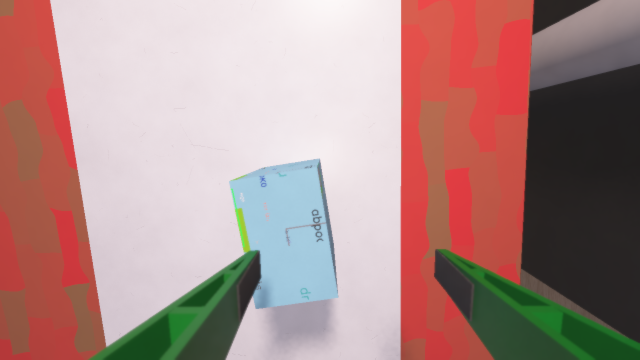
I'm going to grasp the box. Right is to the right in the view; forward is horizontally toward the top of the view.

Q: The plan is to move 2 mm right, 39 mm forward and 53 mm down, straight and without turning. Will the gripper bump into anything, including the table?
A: Yes
